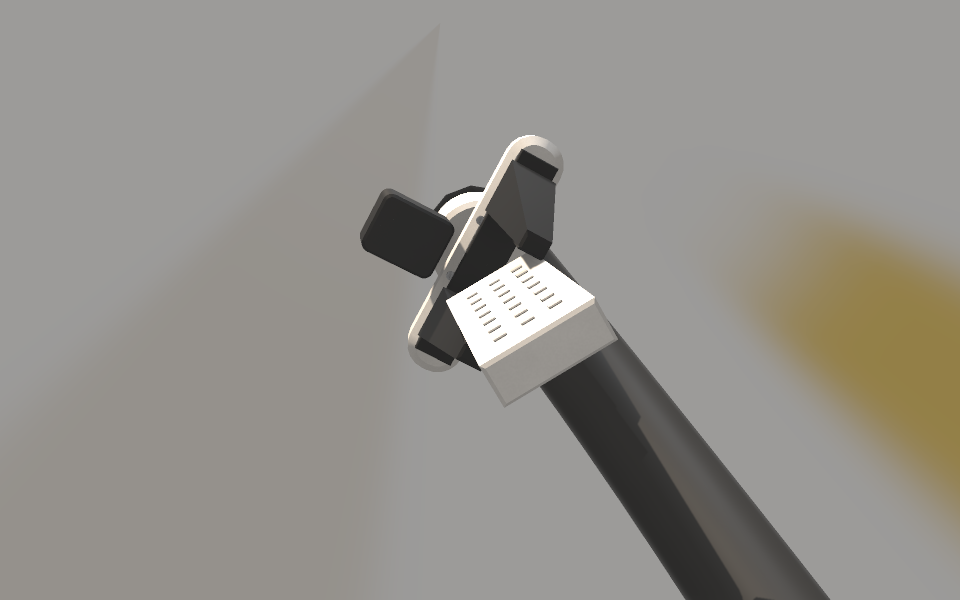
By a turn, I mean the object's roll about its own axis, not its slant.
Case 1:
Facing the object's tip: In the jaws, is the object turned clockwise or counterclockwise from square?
clockwise
